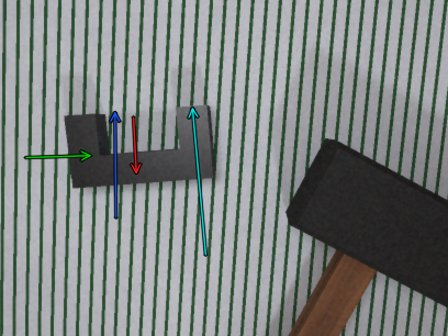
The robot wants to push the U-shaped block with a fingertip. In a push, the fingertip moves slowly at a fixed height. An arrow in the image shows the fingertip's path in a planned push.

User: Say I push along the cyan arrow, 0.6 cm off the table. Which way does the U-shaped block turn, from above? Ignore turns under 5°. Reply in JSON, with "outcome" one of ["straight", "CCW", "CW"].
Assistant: {"outcome": "CCW"}
